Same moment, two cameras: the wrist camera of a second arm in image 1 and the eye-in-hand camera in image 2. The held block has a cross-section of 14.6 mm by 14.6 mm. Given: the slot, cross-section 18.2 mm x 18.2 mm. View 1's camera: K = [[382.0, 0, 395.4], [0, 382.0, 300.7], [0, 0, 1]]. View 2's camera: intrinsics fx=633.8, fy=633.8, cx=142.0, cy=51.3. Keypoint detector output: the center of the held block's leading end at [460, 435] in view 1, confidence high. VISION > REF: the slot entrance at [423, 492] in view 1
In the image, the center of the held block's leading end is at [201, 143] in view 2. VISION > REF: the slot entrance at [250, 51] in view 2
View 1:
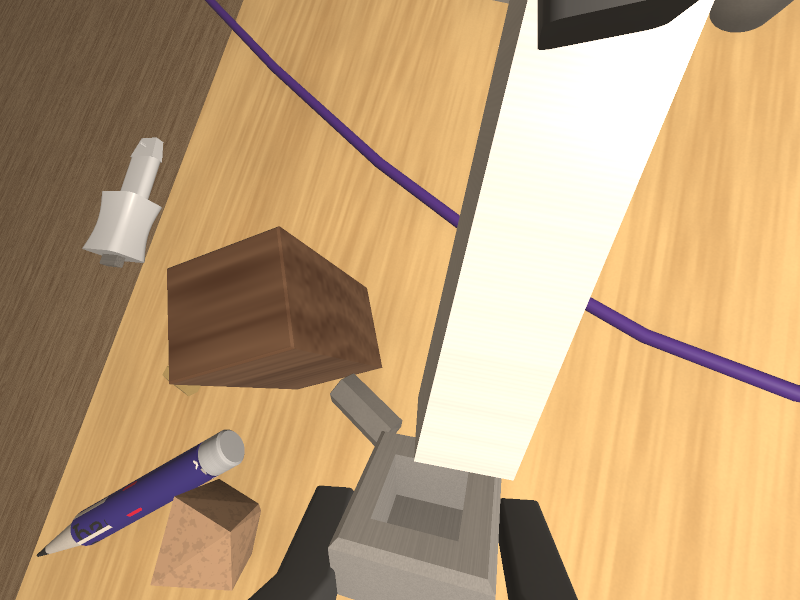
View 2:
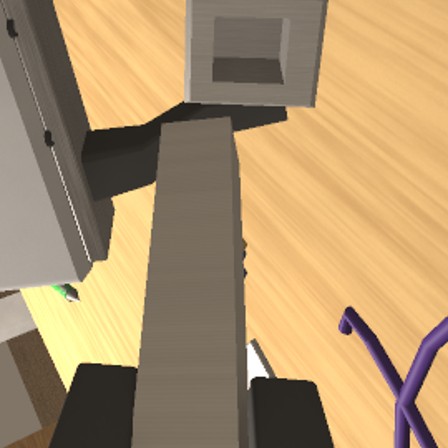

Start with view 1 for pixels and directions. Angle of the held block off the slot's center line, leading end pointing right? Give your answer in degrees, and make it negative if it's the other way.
-10
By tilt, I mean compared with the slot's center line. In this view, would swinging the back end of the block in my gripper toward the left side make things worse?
No
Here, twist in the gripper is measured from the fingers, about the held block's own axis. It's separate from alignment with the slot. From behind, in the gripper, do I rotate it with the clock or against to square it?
with
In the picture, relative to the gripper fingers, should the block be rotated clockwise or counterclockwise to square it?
It should be rotated clockwise.
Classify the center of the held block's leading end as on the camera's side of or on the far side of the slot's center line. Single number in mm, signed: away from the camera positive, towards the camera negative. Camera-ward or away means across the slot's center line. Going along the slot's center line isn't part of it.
-12.5
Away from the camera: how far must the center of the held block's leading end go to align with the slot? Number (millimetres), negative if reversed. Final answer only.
12.5
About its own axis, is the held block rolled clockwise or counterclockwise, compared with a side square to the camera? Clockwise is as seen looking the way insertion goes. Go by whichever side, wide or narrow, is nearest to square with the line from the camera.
Counterclockwise
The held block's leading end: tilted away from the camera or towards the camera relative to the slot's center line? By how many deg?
Away, 1°
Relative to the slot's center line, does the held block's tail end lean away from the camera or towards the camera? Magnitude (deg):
Towards, 1°
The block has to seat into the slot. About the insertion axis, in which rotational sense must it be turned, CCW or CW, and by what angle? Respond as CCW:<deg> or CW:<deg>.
CW:11
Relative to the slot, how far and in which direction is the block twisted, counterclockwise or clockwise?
It's twisted 11° counterclockwise.
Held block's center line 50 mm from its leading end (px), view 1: [568, 85]
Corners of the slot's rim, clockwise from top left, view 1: [395, 454], [468, 469], [458, 541], [370, 518]
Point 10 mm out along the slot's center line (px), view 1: [423, 458]
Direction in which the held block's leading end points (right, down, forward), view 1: [-0.15, 0.89, 0.43]
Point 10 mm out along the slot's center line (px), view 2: [252, 70]
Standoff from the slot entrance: 28.3 mm
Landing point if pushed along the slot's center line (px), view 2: [203, 79]
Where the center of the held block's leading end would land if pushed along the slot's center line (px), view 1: [453, 551]
